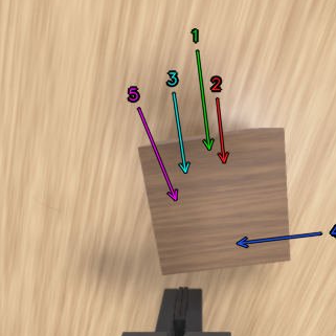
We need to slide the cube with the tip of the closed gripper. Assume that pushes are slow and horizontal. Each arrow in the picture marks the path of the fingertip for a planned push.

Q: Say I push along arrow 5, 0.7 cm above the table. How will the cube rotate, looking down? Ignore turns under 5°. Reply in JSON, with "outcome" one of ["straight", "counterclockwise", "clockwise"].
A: {"outcome": "counterclockwise"}
